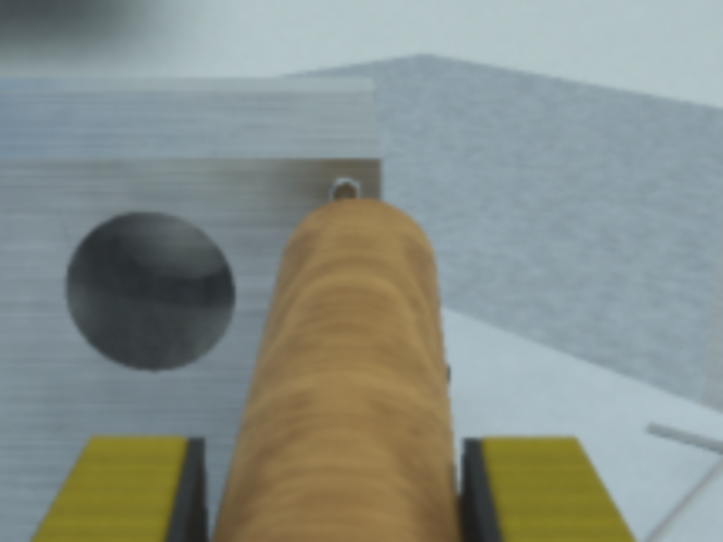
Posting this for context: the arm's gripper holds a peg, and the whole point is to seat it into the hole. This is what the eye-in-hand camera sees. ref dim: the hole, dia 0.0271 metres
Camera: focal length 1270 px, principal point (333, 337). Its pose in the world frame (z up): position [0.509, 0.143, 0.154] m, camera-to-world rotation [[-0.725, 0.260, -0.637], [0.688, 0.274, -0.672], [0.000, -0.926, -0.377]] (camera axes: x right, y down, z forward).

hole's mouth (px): (150, 293)
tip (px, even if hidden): (358, 269)
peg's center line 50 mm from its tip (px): (346, 427)
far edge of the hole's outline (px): (138, 369)
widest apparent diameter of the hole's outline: 172 px
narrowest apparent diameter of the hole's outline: 157 px
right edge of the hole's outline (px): (234, 309)
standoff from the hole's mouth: 21.3 mm
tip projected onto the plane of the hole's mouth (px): (355, 224)

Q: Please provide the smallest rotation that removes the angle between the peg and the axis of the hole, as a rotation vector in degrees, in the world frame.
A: [0, 0, 2]

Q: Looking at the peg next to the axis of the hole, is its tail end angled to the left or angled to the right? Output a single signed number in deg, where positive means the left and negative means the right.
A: +2.4

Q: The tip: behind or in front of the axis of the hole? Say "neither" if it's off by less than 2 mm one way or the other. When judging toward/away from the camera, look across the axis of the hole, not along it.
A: in front

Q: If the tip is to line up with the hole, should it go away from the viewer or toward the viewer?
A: away

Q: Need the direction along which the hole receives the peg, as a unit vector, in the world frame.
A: [-0.69, -0.73, 0.00]

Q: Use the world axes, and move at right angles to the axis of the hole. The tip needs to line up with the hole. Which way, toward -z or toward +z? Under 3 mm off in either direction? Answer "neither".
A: -z
